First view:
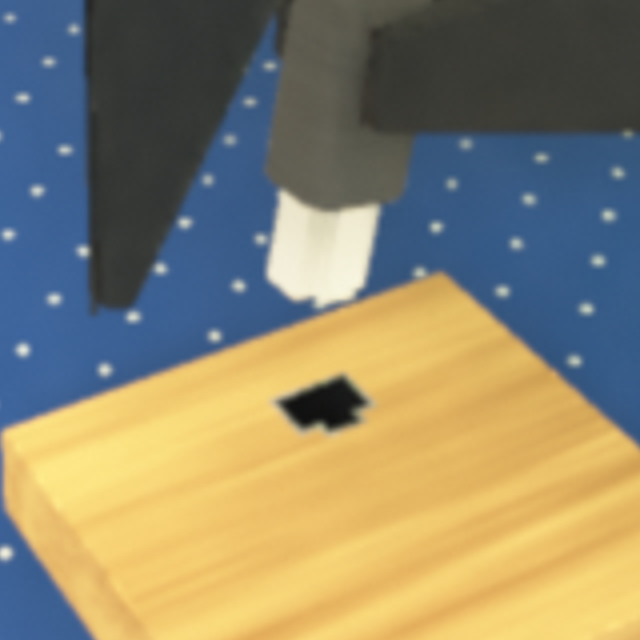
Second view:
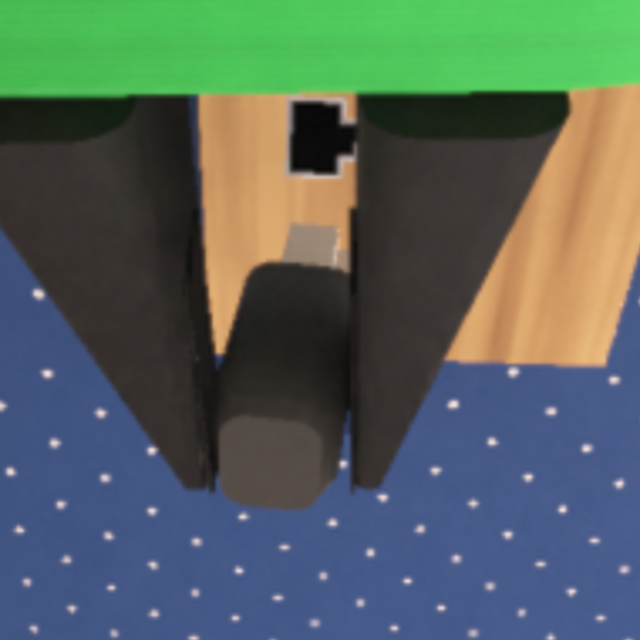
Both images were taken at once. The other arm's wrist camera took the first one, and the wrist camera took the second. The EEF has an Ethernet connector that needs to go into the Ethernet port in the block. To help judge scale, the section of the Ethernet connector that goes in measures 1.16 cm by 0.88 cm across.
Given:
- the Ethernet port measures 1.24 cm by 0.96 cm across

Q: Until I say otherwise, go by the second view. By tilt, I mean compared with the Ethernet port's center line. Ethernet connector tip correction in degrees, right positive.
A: -6
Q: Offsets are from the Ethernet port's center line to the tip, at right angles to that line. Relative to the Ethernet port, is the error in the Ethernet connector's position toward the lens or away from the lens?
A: Away from the lens
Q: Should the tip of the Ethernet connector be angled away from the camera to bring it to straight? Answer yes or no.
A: no
